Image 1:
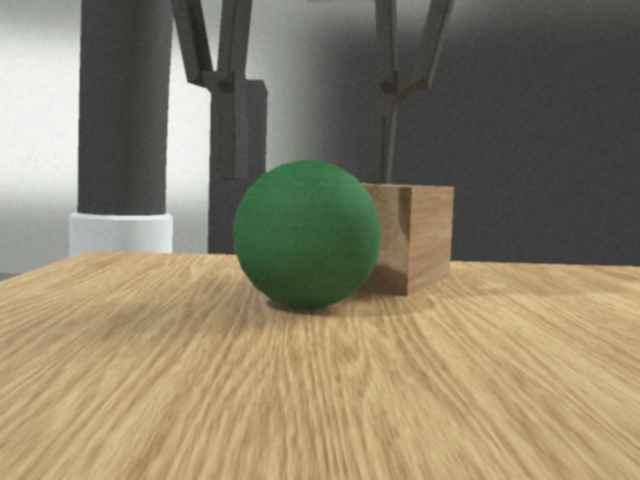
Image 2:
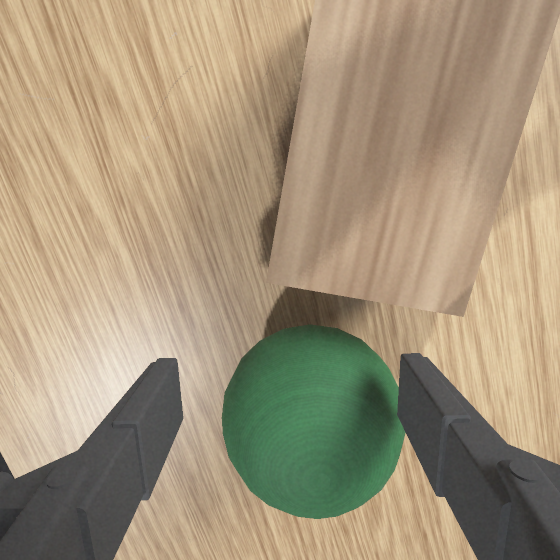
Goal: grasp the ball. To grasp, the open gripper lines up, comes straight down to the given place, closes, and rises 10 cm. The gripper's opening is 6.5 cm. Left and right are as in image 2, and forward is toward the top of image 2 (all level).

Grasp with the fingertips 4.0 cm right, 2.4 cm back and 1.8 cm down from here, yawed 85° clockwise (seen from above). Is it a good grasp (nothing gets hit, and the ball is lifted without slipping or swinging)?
No.
